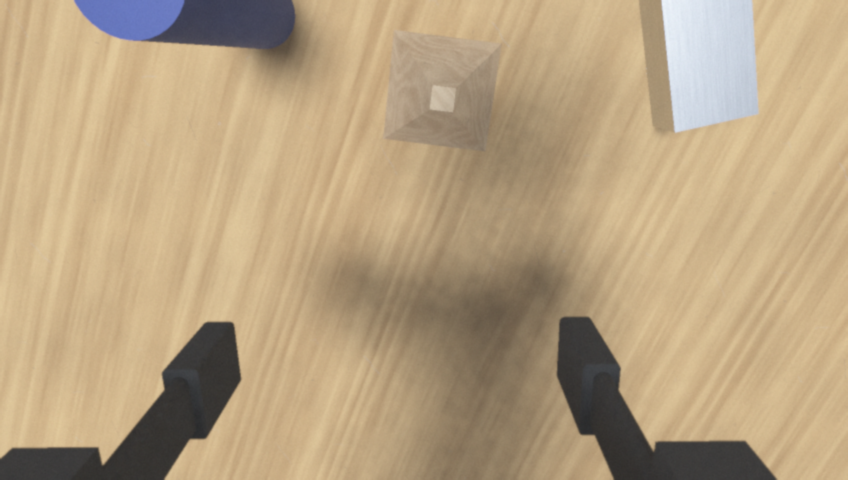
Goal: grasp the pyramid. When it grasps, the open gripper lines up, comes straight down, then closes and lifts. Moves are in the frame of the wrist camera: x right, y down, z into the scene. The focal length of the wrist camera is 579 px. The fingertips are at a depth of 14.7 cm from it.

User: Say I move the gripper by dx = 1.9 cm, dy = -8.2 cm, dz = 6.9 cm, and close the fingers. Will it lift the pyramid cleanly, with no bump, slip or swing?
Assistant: Yes
